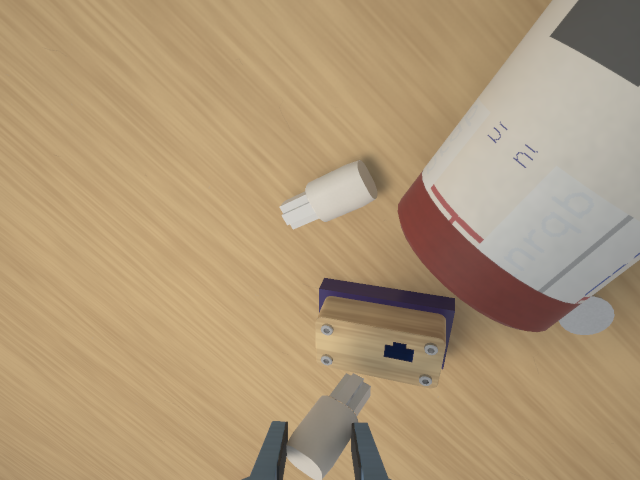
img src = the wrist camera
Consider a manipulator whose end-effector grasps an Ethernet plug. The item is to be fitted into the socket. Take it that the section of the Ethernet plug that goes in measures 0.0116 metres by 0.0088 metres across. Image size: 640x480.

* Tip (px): (358, 384)
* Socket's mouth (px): (398, 353)
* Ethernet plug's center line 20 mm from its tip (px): (332, 421)
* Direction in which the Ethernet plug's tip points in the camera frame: [0.56, -0.46, 0.69]
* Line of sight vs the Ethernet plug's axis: 57°
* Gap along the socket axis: 12.9 mm
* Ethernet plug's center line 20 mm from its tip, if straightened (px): (348, 425)
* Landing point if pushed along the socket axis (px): (363, 361)

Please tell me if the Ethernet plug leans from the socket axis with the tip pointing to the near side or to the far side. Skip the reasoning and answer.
Near side

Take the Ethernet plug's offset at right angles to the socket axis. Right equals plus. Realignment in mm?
13.8 mm

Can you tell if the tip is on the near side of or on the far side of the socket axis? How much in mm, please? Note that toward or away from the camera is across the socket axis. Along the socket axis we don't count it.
9.8 mm to the far side

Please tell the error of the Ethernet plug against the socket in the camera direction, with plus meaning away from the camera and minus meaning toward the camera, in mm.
+9.8 mm

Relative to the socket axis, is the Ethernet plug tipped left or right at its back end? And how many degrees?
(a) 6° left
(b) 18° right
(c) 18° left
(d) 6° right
c

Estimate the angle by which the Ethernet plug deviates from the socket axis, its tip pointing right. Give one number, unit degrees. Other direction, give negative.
18
